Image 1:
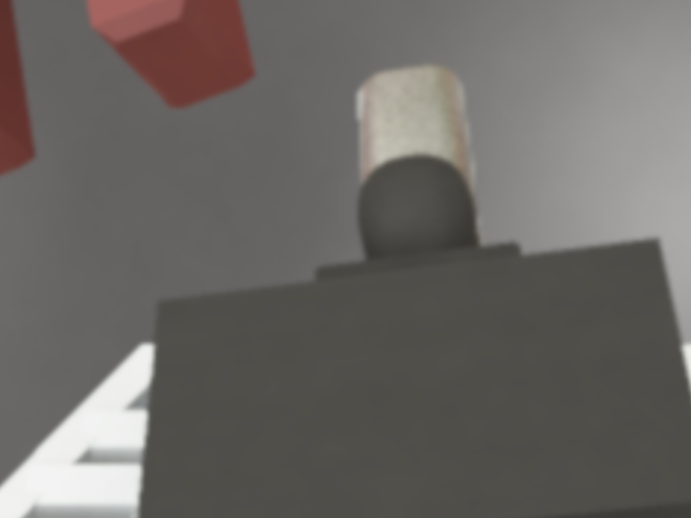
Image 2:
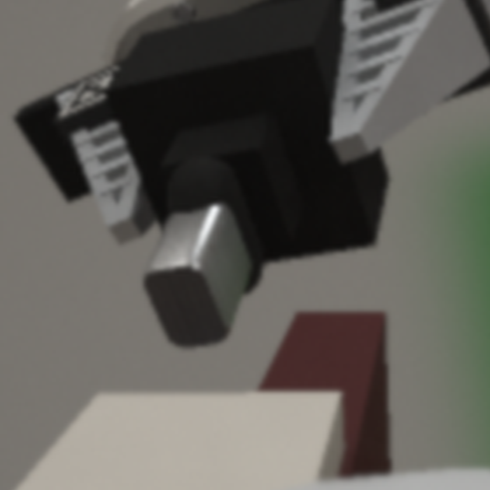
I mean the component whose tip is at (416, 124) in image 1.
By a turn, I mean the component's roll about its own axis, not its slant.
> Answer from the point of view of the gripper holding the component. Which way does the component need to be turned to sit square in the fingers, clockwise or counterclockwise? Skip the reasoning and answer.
Clockwise
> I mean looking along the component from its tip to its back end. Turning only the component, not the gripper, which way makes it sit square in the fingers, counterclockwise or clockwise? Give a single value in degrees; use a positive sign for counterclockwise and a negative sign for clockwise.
10.3
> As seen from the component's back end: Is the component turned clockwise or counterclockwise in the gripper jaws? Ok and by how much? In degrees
10.3° counterclockwise
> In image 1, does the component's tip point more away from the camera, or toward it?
Away
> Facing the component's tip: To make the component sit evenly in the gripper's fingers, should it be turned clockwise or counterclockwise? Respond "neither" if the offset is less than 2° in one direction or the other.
Counterclockwise
